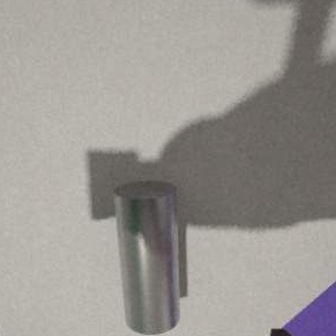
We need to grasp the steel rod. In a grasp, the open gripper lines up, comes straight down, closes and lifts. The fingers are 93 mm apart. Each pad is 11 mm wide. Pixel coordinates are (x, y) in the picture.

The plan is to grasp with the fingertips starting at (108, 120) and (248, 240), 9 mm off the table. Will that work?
No
